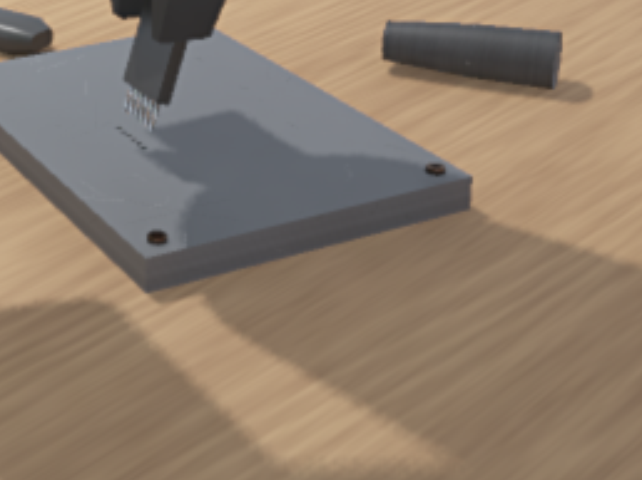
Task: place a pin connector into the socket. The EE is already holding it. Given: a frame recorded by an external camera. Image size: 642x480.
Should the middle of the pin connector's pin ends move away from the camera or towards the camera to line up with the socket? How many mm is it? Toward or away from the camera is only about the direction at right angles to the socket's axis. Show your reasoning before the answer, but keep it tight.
Bottom at [137, 120], socket at [131, 137]
Gap along the axis ≈ 8.4 mm
Pushed straight in, it lands at [138, 154]
Its miss has a component of 16.7 px towards the camera
Scale that way ≈ 1.79 px/mm
Offset = 16.7 / 1.79 = 9.3 mm
Final answer: 9.3 mm away
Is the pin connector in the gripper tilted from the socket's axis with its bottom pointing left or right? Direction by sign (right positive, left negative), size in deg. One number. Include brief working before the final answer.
Bottom at [137, 120]
10 mm back along its center line: [149, 78]
If it were straight, that would be at [137, 79]
The difference has a component of 12.5 px right
At about 4.48 px/mm, that's 12.5 / 4.48 = 2.8 mm
Its tail end leans asin(2.8 / 10) = 16° that way, so its bottom points left
Final answer: -16
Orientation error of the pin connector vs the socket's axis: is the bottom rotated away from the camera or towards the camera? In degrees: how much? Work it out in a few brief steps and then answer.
If it were straight, the pin connector would be seen about 67° from end-on
It's seen about 76° from end-on
Its tail end leans 76 - 67 = 9° away from the camera, so its bottom points towards the camera
Final answer: 9° towards
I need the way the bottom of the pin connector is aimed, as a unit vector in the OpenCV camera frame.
[-0.25, 0.95, 0.21]
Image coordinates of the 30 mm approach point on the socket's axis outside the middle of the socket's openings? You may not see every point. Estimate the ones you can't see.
[129, 16]
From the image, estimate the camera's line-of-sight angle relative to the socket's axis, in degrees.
66
